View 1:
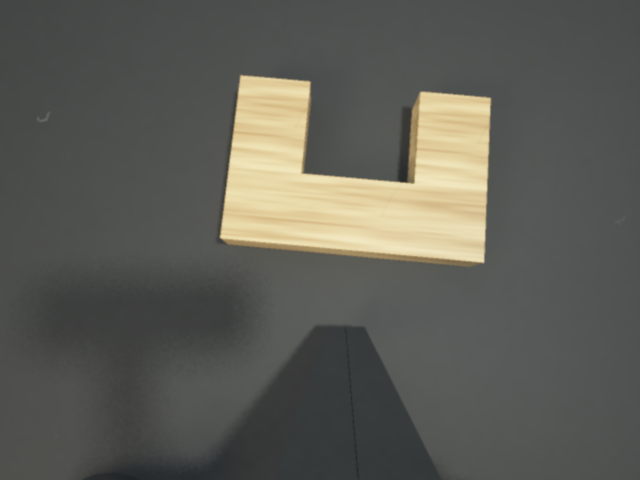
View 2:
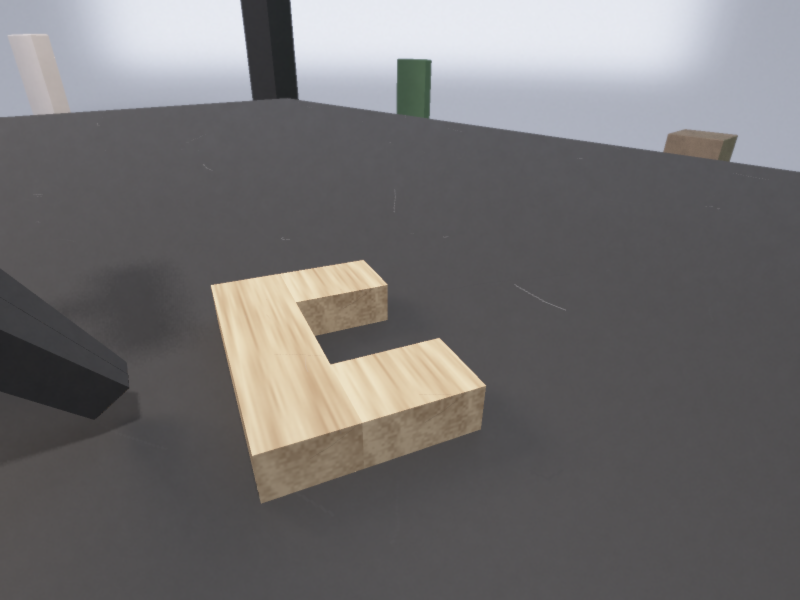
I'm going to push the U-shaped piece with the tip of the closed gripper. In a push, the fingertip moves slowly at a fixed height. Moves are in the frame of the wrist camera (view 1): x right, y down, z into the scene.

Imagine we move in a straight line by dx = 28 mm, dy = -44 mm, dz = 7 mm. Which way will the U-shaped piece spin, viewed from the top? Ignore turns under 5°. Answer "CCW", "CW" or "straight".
CCW

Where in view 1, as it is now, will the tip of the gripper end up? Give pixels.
[421, 214]

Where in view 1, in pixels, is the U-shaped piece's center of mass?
[356, 183]

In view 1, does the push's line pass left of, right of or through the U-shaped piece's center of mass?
Right of it
